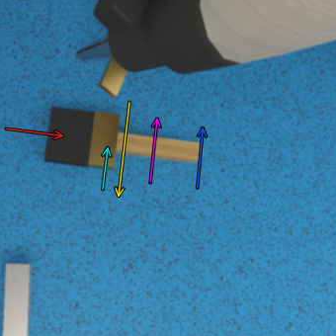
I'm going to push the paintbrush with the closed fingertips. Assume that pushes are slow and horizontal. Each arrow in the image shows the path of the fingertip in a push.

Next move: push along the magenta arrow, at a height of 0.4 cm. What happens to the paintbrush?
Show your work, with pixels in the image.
The push goes from [150, 182] to [157, 118].
In the image, it goes mostly up.
The center of mass is at [108, 141].
The push's line passes right of the center of mass.
Pushing up, right of the center of mass, turns it counterclockwise.
Answer: It slides, and turns counterclockwise by about 30° (seen from above).
